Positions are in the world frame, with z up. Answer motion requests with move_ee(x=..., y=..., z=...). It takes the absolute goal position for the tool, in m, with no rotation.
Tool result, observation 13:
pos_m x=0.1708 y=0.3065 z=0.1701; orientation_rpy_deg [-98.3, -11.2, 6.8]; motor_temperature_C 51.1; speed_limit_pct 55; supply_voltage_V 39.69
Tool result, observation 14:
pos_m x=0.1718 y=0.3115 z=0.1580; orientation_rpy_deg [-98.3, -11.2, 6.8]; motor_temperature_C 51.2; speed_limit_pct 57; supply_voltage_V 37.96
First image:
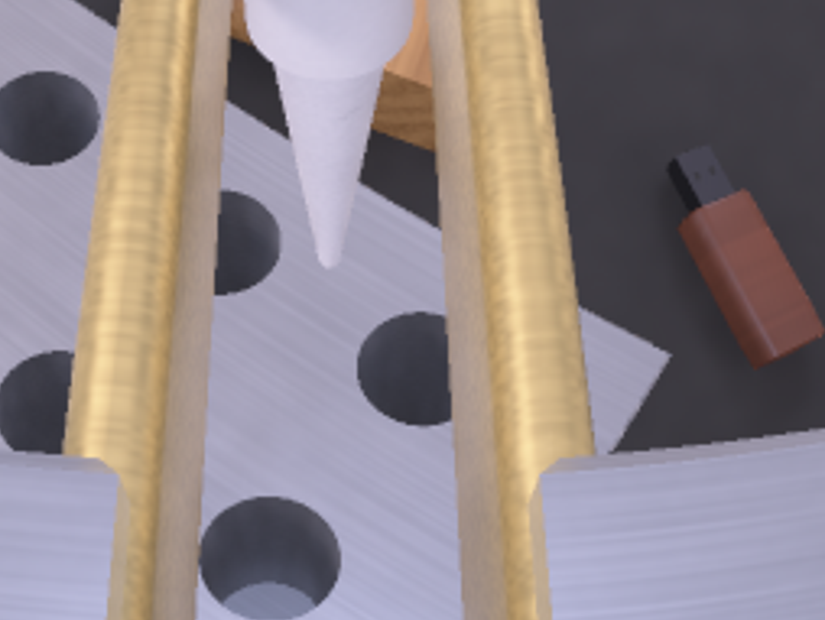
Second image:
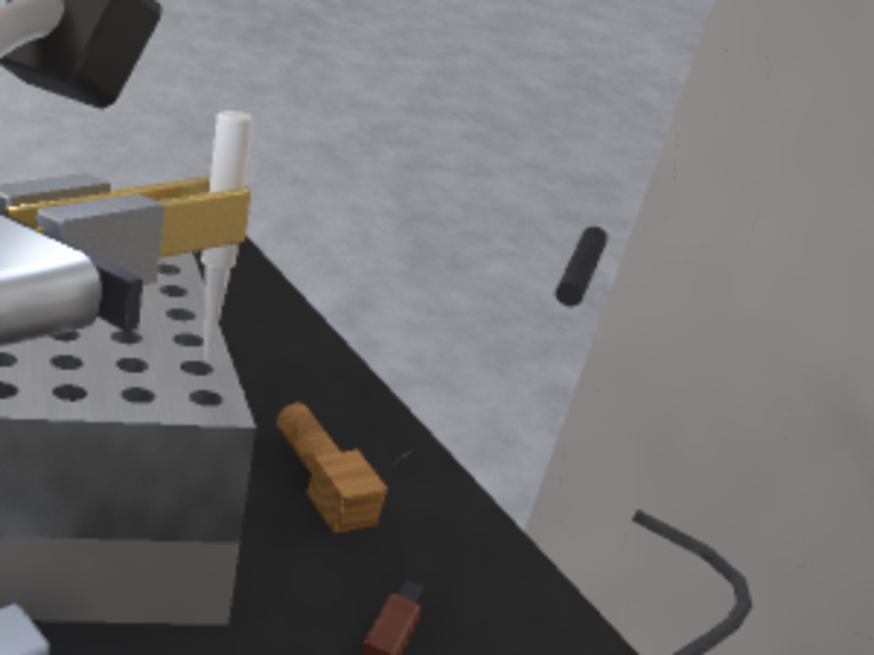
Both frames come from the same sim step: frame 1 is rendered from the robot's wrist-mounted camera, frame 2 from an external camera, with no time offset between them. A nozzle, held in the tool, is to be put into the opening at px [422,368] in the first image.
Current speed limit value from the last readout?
57%
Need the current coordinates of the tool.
x=0.1718 y=0.3115 z=0.1580
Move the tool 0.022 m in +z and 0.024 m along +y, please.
move_ee(x=0.1718, y=0.3355, z=0.1800)
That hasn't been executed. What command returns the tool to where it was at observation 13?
move_ee(x=0.1708, y=0.3065, z=0.1701)
